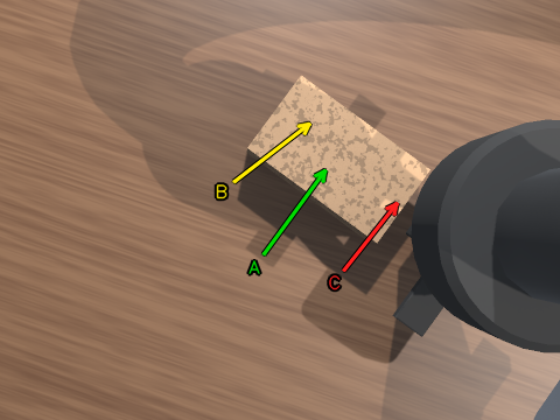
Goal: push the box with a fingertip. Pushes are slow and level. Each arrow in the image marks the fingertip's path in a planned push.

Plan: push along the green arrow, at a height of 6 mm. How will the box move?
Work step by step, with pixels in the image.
The push goes from (264, 254) to (324, 171).
In the image, it goes mostly up.
The center of mass is at (335, 160).
The push's line passes through the center of mass.
Pushing up, through the center of mass, slides it with almost no turn.
Answer: It slides along with almost no turn.
